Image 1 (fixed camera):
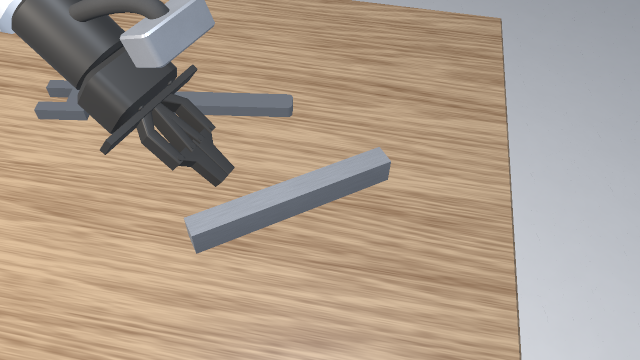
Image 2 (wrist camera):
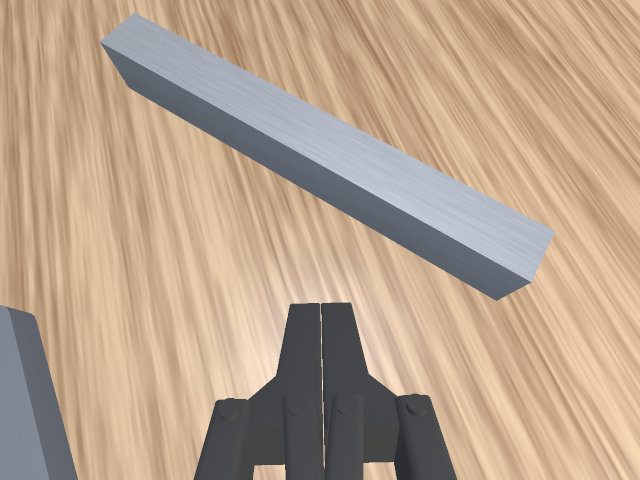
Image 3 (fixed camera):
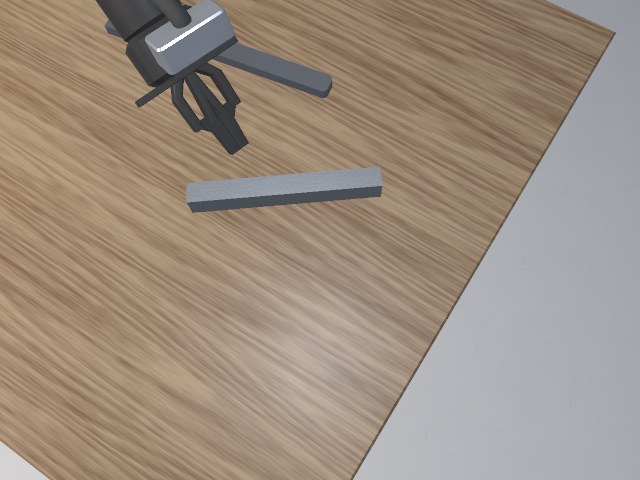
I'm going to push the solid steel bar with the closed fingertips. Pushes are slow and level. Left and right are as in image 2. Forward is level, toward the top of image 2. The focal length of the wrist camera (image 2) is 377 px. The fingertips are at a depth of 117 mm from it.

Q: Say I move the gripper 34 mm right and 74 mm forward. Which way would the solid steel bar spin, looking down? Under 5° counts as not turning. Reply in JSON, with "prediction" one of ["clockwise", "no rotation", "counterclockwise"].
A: {"prediction": "counterclockwise"}
